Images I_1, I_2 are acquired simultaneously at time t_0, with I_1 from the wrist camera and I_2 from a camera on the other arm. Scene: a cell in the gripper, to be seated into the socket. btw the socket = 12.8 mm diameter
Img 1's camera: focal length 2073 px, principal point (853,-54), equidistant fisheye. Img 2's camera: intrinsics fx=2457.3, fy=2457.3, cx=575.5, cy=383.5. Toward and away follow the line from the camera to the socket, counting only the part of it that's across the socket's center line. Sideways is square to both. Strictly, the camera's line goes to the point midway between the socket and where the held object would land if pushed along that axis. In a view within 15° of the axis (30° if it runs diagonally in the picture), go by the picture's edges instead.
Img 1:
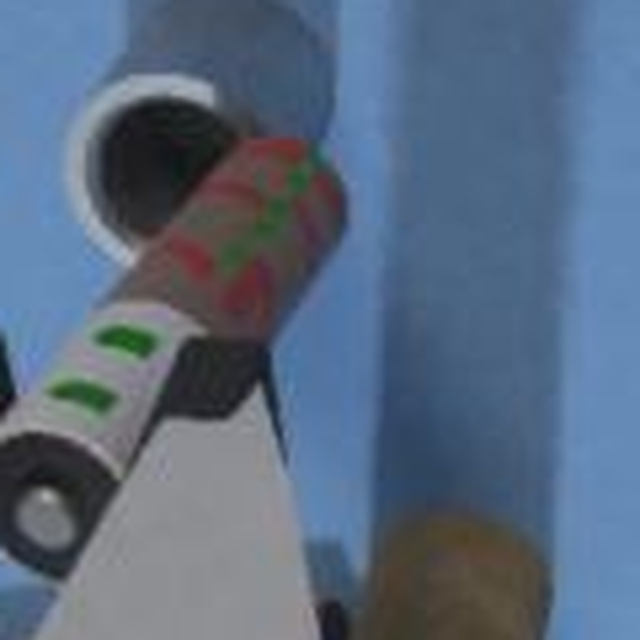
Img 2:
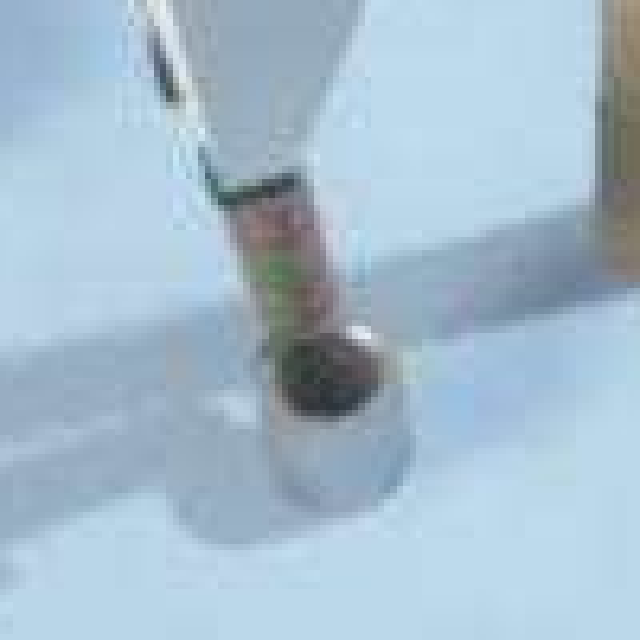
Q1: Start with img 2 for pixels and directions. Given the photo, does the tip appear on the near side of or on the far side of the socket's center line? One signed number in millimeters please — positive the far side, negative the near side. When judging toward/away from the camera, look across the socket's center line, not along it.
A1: 8.7

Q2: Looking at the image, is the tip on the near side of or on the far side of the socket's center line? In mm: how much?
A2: Far side, 8.7 mm

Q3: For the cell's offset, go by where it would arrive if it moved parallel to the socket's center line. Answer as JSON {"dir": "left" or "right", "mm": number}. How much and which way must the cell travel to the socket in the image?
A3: {"dir": "right", "mm": 2.2}

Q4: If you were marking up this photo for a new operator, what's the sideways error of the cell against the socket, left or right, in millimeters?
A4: Left, 2.2 mm

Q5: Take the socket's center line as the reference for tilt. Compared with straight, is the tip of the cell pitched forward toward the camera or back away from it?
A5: The tip is pitched back away from the camera.

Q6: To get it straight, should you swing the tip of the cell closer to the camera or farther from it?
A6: closer

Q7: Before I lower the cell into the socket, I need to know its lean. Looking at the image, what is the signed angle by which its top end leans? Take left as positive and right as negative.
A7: 4°

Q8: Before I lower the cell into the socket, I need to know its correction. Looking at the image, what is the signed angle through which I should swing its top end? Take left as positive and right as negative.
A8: -4°
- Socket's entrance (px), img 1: (174,182)
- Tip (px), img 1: (282,201)
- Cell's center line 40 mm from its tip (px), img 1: (79,474)
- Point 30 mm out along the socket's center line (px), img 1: (51,400)
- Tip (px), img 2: (295,300)
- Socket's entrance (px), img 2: (326,370)
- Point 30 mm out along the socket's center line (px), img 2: (300,202)
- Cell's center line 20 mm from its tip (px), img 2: (267,202)
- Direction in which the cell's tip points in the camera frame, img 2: [0.06, 0.51, 0.86]
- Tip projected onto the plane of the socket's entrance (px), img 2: (298,315)
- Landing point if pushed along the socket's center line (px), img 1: (290,184)
